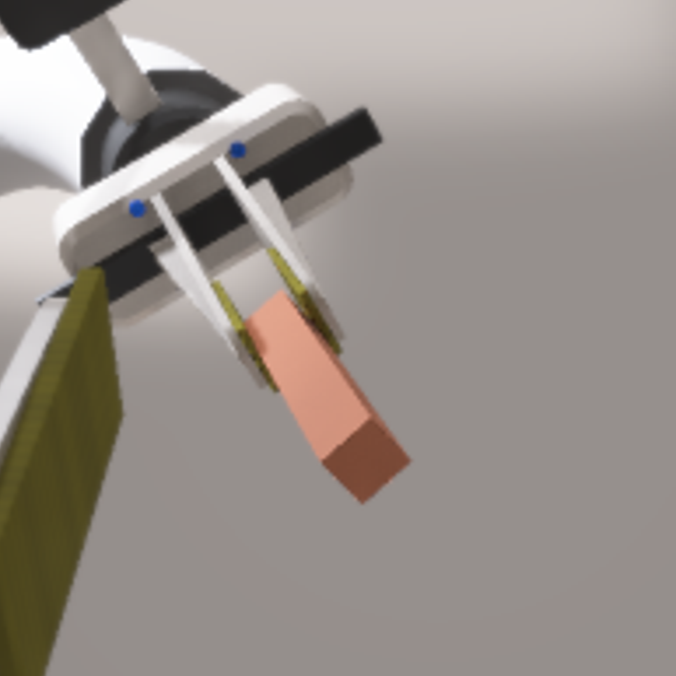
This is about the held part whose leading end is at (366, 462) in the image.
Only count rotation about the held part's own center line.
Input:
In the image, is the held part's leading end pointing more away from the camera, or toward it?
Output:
Toward
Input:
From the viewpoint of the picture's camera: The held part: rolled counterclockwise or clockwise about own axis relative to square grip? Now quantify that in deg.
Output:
Counterclockwise, 11°
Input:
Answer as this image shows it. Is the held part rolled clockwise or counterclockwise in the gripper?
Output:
Counterclockwise
